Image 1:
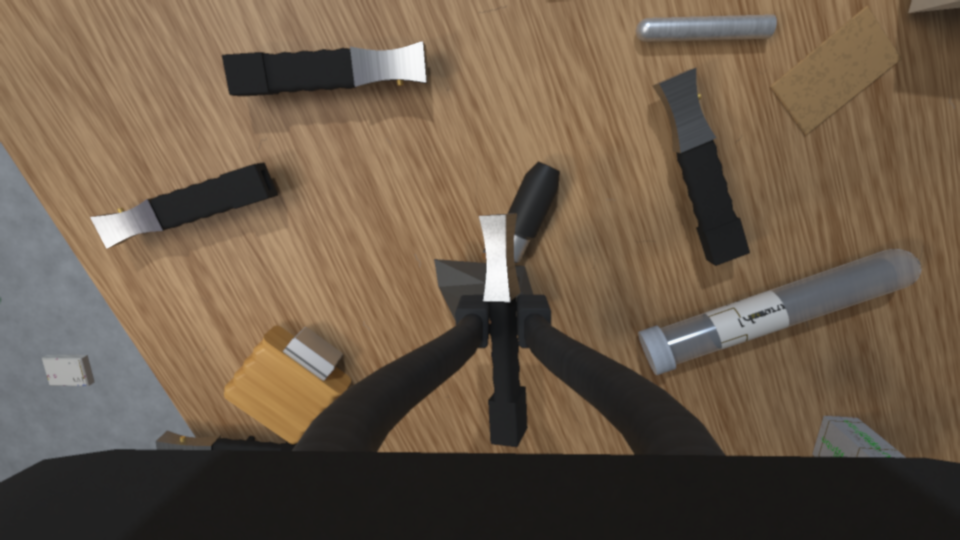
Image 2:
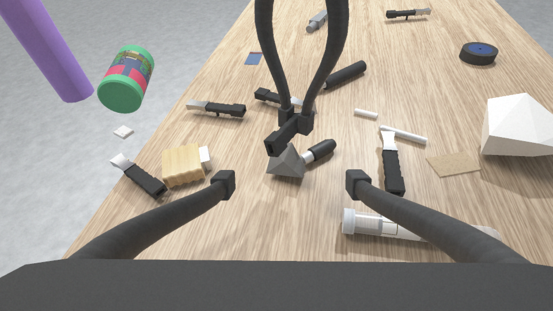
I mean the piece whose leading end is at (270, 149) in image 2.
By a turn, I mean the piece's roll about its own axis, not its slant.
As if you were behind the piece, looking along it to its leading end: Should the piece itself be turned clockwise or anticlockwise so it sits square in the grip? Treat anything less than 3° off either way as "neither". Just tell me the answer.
anticlockwise
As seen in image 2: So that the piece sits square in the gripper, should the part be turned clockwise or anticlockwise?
clockwise
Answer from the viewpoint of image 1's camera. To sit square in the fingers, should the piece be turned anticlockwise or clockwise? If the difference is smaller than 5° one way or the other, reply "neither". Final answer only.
anticlockwise
